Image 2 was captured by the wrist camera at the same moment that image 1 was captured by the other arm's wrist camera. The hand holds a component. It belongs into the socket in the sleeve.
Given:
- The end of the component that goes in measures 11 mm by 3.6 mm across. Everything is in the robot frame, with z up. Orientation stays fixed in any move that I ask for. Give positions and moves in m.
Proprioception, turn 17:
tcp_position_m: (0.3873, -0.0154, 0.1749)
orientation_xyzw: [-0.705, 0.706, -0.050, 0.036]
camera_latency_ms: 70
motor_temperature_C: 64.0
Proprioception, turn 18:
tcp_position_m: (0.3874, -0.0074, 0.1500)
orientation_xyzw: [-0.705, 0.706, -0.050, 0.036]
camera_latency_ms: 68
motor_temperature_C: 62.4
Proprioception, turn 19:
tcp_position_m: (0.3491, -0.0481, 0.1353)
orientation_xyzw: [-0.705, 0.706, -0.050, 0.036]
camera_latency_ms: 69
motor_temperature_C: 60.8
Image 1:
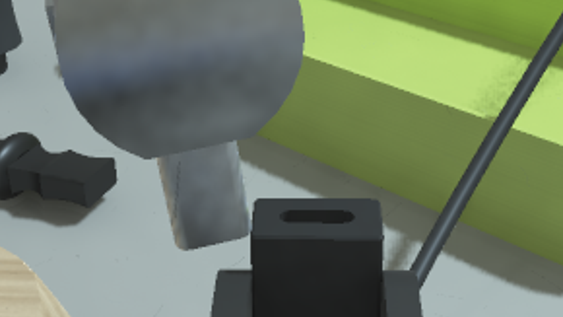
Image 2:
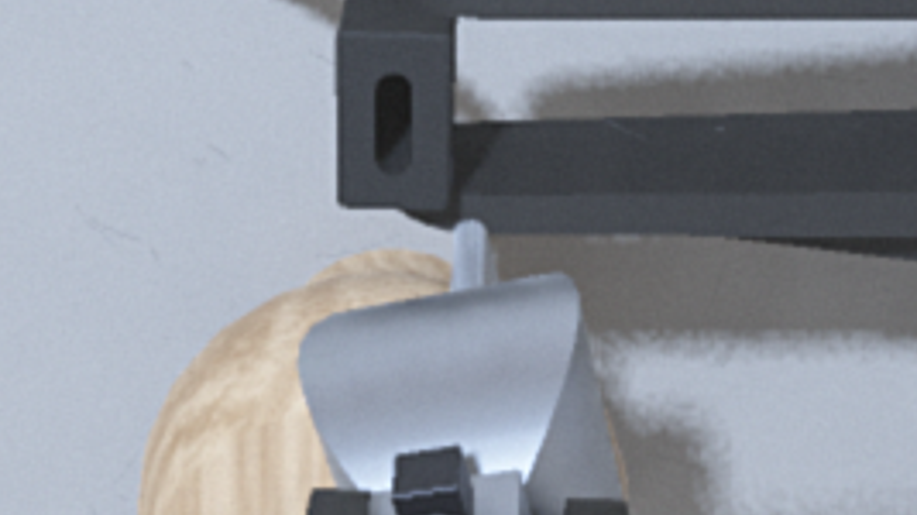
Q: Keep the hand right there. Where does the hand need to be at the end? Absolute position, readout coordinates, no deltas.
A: (0.3491, -0.0481, 0.1353)
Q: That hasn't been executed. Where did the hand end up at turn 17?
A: (0.3873, -0.0154, 0.1749)
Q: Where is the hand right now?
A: (0.3491, -0.0481, 0.1353)
